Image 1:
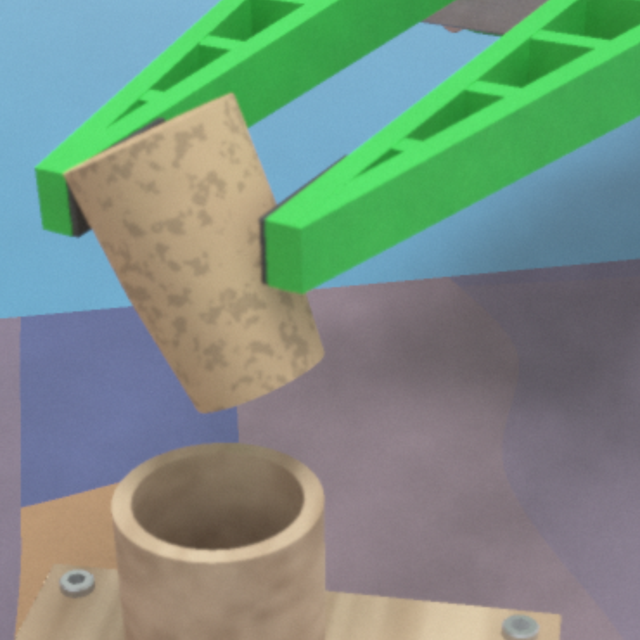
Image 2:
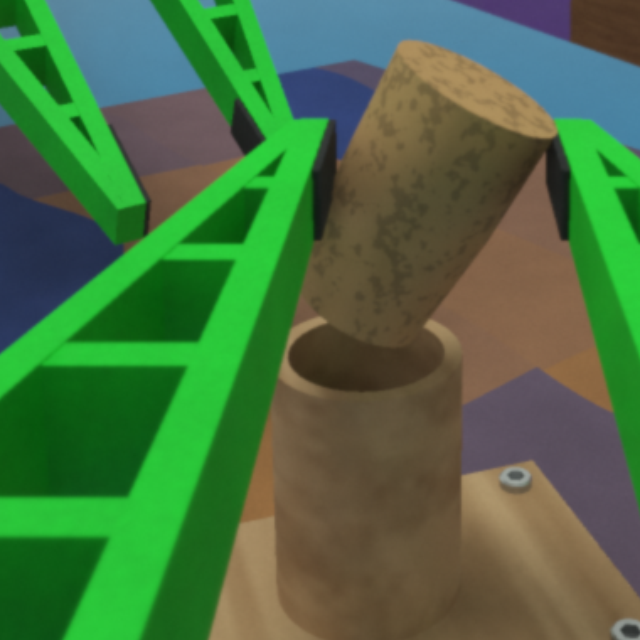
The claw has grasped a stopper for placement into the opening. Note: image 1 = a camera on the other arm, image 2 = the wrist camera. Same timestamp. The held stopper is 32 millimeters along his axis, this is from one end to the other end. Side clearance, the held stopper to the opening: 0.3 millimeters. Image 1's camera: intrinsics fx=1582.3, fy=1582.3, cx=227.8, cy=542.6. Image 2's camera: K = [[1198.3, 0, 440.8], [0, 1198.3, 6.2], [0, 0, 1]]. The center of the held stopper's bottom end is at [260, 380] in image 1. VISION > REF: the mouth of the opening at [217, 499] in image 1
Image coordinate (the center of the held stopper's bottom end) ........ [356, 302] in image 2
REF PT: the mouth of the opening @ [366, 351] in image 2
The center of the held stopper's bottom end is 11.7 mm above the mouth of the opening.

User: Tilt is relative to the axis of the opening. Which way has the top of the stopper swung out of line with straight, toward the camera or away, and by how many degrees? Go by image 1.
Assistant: Away from the camera, 18°
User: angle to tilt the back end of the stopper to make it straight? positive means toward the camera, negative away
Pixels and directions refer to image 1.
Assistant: +18°
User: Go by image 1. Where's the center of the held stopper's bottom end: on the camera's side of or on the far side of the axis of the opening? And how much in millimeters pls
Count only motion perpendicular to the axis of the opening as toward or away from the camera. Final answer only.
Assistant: 7.8 mm to the far side
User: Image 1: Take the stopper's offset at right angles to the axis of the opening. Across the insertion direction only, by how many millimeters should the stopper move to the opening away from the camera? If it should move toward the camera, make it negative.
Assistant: -7.8 mm
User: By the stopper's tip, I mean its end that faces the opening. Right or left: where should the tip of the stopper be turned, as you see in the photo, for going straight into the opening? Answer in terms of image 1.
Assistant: left
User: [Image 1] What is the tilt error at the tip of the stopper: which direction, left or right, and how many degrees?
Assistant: Right, 22°
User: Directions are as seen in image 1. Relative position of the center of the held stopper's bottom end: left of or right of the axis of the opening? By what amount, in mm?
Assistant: 5.8 mm right
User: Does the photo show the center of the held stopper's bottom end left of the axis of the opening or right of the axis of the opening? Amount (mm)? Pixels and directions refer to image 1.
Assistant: 5.8 mm right
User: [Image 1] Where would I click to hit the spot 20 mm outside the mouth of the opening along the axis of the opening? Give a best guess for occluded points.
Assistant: [209, 353]
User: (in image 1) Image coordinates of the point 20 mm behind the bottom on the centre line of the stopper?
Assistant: [190, 227]
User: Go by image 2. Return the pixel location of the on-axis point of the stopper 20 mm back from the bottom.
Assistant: [431, 169]
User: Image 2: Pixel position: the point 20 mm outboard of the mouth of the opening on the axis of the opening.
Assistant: [364, 210]
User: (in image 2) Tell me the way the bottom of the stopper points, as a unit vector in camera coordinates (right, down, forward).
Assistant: [-0.47, 0.86, 0.21]
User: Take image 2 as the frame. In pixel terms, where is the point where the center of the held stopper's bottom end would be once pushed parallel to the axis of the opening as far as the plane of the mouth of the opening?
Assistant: [357, 388]
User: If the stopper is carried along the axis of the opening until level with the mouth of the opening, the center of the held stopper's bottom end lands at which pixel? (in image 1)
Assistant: [263, 462]
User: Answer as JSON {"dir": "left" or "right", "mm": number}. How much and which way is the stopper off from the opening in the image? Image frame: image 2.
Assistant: {"dir": "left", "mm": 1.2}
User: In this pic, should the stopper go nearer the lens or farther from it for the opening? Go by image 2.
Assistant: Farther
